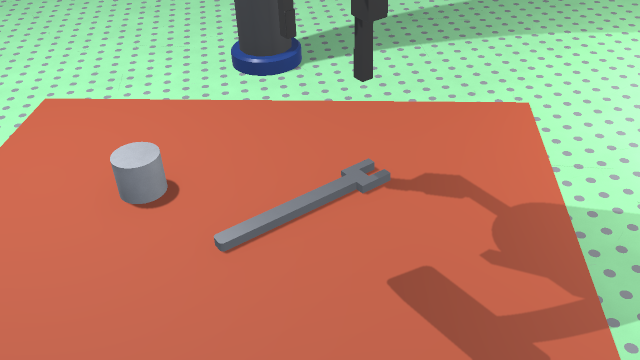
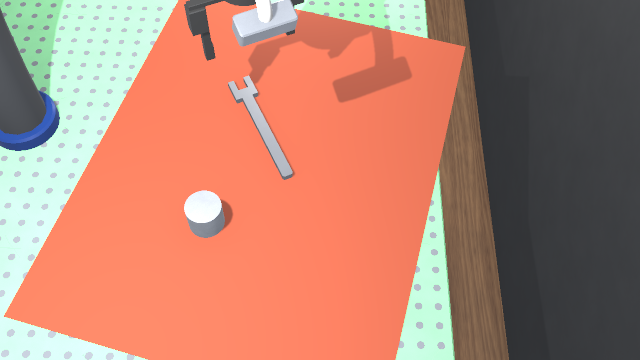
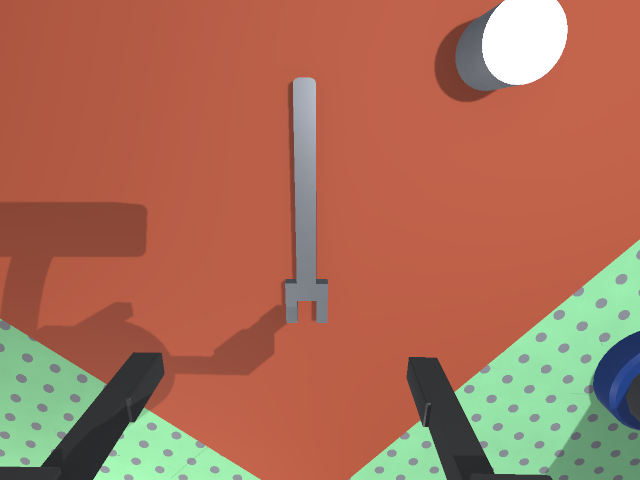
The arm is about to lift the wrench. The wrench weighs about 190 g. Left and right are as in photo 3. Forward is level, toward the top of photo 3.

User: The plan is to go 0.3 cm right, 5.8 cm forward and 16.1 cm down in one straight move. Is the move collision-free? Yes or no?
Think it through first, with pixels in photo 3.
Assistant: Path of the gripper's tip: (285, 365) to (306, 161)
Height above the table: 14.0 cm to -2.2 cm
After 14.9 cm, a finger hits the table at (371, 170).
Answer: No
